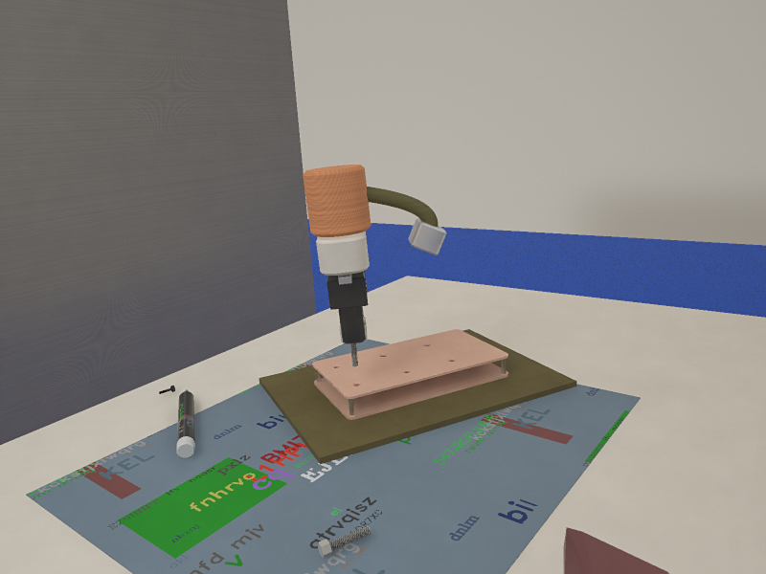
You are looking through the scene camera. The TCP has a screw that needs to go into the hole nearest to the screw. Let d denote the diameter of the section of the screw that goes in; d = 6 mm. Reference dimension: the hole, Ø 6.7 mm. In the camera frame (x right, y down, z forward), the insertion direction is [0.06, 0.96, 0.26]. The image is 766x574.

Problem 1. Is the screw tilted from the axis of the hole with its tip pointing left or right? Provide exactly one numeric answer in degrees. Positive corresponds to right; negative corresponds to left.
0
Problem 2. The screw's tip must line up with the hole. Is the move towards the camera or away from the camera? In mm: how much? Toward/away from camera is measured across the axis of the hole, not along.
Unclear from this view: probably between 7 mm towards and 3 mm away. A closer look or another angle would help.
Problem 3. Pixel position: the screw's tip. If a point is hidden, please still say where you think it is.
[355, 365]
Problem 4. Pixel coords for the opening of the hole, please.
[356, 384]
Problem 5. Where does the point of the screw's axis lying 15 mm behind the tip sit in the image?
[354, 351]
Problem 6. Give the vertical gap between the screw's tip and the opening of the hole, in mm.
19
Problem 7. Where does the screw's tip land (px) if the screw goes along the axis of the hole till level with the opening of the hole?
[356, 384]
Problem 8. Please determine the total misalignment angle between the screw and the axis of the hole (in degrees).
0
